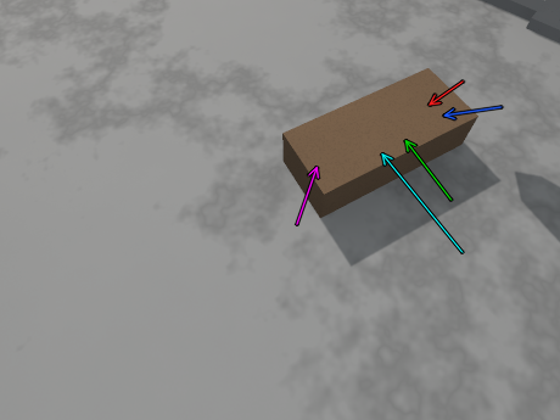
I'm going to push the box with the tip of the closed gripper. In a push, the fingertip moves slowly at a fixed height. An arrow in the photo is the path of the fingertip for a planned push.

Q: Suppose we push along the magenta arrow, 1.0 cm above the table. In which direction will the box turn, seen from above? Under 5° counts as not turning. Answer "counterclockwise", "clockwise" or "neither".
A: clockwise
